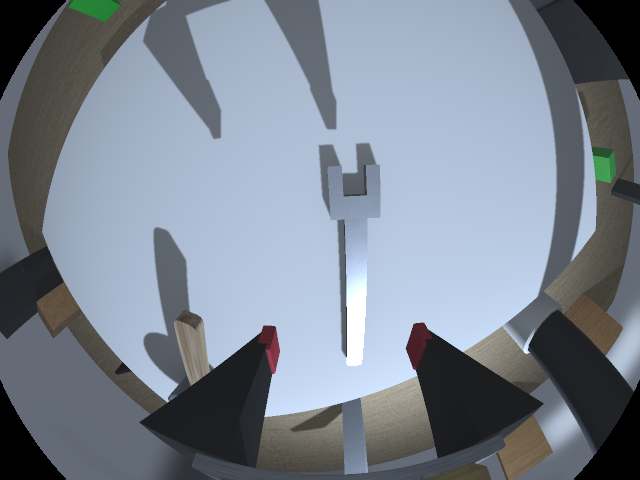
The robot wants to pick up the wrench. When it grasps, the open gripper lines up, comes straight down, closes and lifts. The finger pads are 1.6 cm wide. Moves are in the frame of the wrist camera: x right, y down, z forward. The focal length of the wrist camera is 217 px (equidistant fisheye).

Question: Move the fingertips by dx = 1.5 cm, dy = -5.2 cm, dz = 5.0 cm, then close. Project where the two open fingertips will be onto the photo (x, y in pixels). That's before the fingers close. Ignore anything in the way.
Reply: [310, 236] and [404, 236]

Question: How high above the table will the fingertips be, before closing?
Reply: 0.5 cm

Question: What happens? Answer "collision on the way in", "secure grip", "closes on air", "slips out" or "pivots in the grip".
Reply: secure grip

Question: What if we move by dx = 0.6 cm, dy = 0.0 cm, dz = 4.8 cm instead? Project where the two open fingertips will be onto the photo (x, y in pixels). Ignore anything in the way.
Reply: [298, 310] and [391, 308]
